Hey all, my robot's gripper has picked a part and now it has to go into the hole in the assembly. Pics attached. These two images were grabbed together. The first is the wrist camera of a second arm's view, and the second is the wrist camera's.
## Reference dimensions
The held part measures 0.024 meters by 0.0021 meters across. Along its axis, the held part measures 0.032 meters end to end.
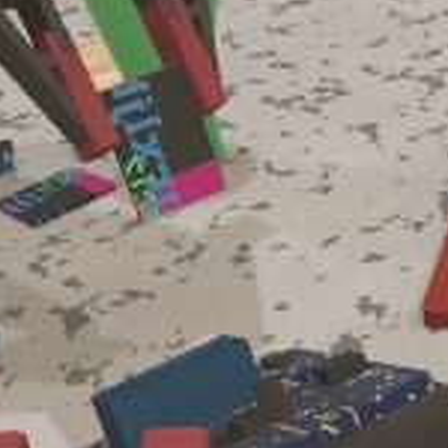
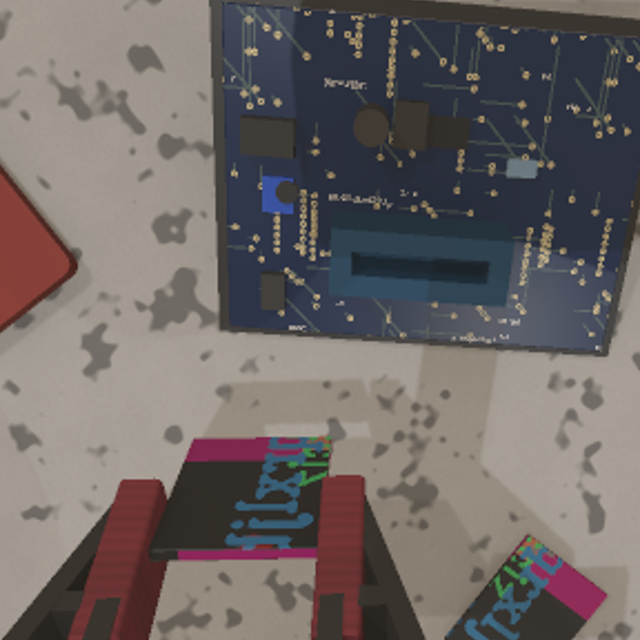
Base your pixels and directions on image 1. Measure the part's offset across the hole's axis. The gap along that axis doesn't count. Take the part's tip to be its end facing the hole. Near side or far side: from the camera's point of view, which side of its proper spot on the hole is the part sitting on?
Far side

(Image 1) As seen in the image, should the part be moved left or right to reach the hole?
Left

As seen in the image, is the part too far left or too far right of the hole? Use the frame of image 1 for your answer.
Too far right

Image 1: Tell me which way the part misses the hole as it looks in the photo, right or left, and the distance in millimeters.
Right, 16.6 millimeters
